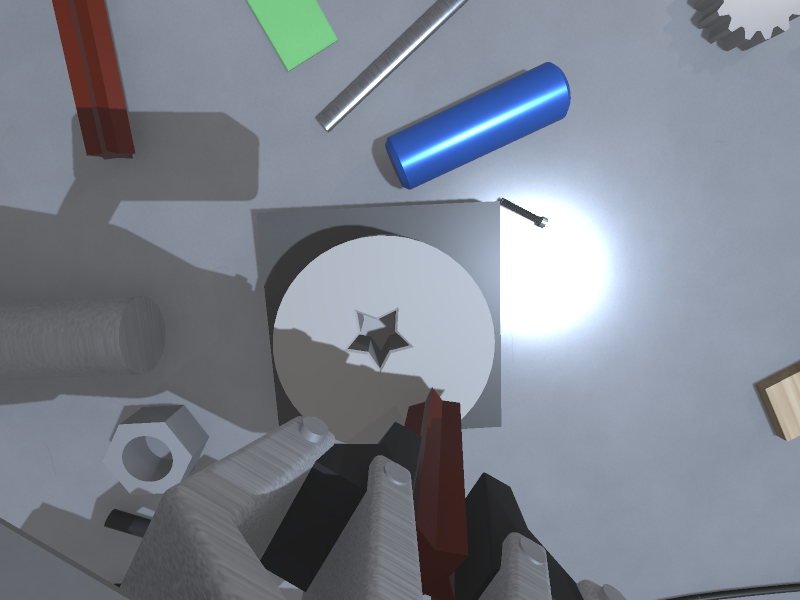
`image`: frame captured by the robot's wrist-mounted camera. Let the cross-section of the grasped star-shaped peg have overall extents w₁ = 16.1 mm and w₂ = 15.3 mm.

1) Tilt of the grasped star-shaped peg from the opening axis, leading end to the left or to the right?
right
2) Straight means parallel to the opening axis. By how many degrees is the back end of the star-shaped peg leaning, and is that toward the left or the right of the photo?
8°, toward the left.
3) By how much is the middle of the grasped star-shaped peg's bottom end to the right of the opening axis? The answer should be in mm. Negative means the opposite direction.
15.3
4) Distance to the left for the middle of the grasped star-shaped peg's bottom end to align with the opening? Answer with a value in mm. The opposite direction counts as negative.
15.3
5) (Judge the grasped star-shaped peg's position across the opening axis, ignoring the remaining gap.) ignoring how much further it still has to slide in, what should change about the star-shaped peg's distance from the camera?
make it closer
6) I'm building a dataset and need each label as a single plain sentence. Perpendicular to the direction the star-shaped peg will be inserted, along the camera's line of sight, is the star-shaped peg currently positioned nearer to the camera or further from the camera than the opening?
It is positioned further from the camera.
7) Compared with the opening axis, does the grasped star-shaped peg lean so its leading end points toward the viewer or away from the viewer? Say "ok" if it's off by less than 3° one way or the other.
ok
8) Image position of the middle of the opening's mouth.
(377, 337)
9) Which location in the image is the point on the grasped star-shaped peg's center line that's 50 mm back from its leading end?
(425, 523)
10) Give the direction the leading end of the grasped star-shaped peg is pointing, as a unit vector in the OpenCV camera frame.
[0.12, -0.17, 0.98]
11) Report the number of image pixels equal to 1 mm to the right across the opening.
3.1
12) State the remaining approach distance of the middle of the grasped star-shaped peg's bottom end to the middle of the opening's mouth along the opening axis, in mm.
7.9 mm
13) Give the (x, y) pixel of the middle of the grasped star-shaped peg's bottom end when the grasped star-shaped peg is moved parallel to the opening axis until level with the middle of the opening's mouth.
(432, 401)
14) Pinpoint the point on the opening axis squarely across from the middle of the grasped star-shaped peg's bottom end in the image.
(377, 344)
